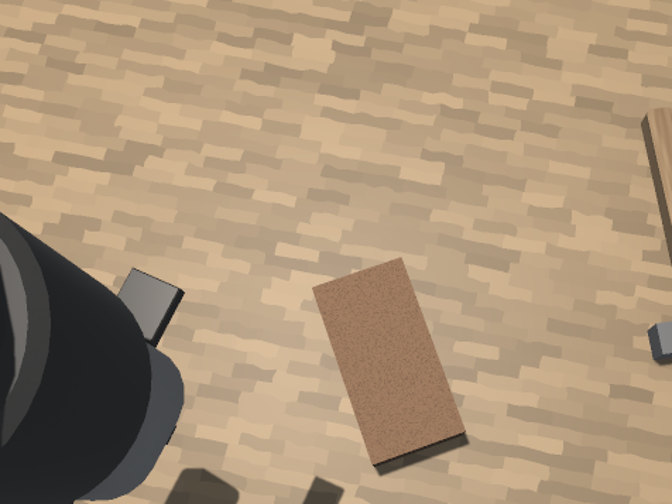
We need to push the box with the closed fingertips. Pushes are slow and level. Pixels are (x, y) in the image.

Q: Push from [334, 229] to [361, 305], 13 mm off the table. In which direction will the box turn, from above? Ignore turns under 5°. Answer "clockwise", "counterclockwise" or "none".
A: none
